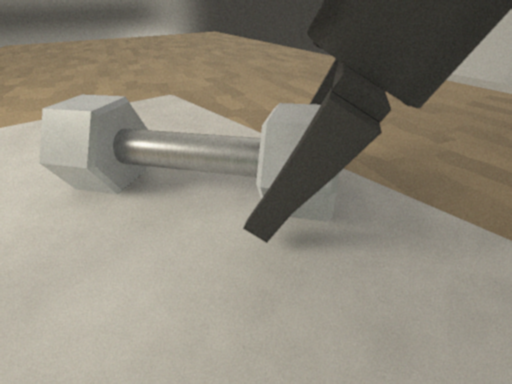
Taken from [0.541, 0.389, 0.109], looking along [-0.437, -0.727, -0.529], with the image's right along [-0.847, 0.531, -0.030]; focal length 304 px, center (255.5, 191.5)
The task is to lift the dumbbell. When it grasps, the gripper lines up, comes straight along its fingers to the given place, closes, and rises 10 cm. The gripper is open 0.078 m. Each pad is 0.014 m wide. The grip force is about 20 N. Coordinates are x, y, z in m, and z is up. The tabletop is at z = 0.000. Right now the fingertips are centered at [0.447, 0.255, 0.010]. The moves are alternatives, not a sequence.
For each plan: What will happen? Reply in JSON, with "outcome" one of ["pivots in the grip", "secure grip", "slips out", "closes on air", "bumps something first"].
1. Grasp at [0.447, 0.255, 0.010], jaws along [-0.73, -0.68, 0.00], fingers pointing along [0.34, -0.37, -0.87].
{"outcome": "pivots in the grip"}
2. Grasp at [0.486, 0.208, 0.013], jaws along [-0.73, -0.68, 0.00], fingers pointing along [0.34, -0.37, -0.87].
{"outcome": "secure grip"}
